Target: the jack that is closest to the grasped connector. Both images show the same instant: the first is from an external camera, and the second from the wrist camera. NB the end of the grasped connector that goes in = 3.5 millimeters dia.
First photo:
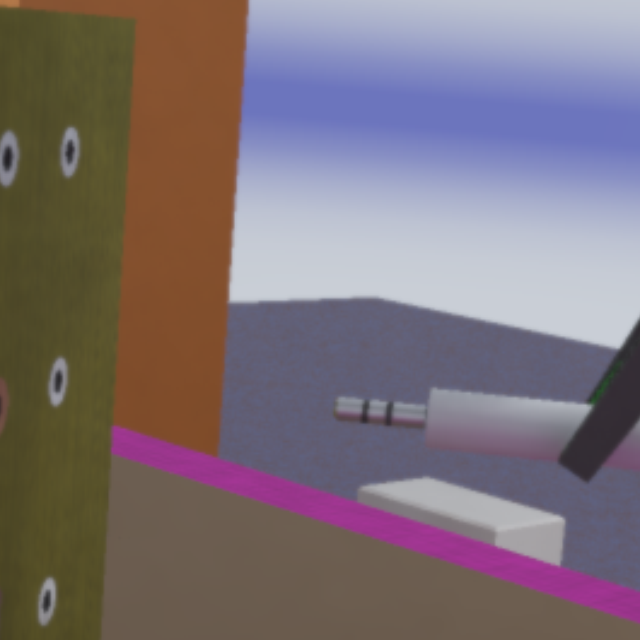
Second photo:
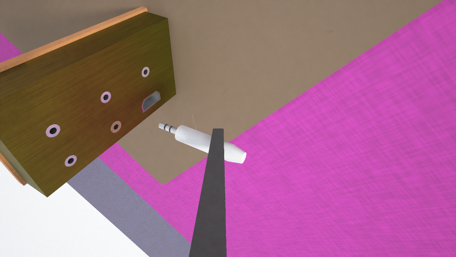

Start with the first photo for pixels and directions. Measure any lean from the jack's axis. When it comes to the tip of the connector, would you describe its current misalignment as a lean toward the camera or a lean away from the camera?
Toward
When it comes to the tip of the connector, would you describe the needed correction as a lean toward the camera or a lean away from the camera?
Away
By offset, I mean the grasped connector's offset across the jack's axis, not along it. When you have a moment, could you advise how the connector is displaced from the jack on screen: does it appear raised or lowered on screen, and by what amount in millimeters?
Raised, 0.8 mm
